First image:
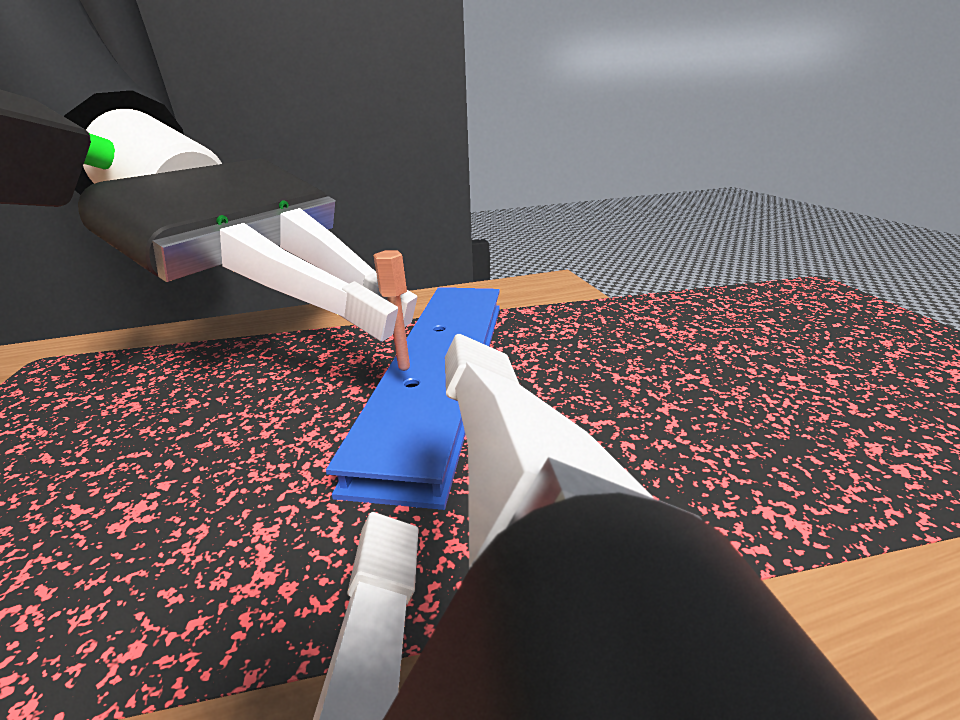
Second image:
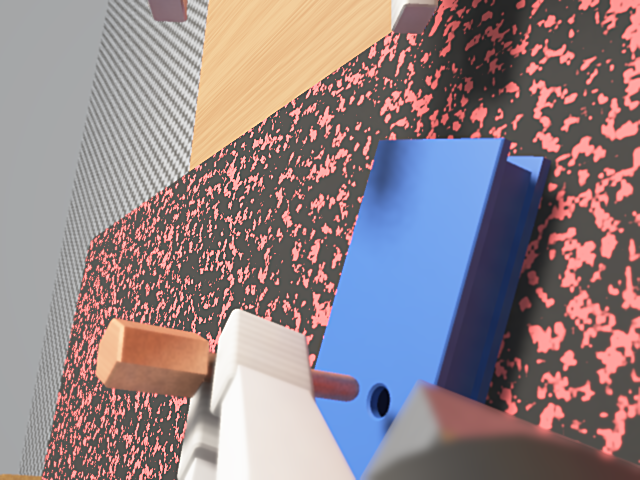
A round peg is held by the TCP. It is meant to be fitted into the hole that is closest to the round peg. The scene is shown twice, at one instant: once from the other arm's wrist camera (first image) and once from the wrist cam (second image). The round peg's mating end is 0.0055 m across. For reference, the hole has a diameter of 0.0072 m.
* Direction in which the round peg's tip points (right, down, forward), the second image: [0.80, 0.24, 0.54]
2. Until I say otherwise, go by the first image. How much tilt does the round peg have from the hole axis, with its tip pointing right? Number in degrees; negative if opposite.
1
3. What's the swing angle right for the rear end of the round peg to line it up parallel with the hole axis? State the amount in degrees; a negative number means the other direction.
1
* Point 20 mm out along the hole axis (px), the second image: (303, 389)
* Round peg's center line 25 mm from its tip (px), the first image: (397, 320)
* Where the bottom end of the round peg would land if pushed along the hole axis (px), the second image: (385, 394)
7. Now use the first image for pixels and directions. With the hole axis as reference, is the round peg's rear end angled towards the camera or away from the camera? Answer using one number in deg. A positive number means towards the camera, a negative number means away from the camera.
-1
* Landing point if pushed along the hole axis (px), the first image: (406, 384)
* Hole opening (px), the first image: (411, 382)
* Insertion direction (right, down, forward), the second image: [0.82, 0.25, 0.52]
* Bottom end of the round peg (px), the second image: (356, 390)
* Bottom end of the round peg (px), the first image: (404, 370)
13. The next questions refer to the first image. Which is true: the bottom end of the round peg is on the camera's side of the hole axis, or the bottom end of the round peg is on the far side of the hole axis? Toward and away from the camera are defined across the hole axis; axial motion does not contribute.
Camera's side
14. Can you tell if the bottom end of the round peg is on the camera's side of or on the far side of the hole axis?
Camera's side
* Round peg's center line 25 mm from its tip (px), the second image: (257, 374)
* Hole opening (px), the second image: (378, 401)
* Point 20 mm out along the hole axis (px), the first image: (407, 345)
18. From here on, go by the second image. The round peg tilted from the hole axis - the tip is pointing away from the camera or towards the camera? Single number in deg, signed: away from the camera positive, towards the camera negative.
1
